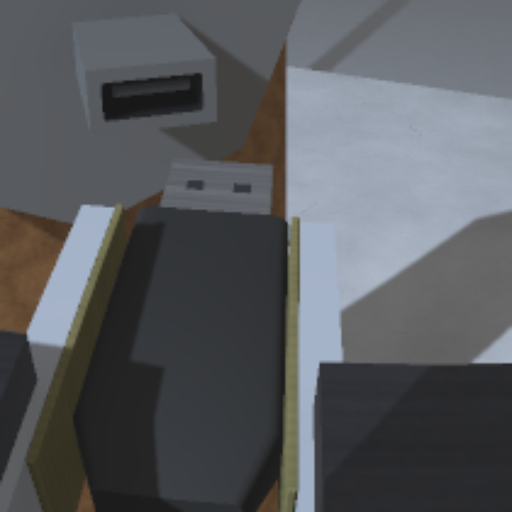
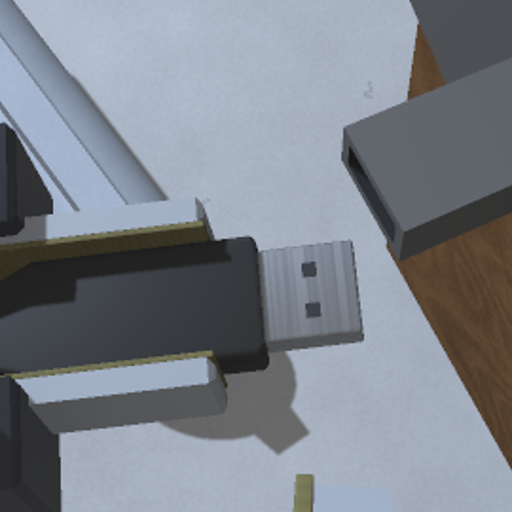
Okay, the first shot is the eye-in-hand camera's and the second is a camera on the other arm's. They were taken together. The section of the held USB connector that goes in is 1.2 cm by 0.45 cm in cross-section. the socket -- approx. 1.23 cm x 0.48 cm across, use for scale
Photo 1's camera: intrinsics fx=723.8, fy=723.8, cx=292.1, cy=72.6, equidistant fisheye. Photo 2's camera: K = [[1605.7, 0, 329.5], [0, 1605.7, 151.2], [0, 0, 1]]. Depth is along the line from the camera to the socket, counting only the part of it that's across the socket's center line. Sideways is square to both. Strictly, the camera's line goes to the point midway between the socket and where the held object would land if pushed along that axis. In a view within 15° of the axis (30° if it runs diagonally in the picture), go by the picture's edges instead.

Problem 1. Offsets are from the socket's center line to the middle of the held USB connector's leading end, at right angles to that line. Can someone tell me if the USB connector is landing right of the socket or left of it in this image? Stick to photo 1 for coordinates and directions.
It's landing right of it.
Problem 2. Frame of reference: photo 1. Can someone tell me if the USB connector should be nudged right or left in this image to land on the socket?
It should be nudged left.
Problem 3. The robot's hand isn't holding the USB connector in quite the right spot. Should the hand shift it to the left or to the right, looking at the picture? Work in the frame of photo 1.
It should shift it to the left.
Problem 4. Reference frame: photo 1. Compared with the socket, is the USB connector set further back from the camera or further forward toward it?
Further back
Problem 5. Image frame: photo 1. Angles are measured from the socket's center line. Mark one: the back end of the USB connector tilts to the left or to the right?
left
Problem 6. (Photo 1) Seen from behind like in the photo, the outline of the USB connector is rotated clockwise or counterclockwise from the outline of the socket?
clockwise
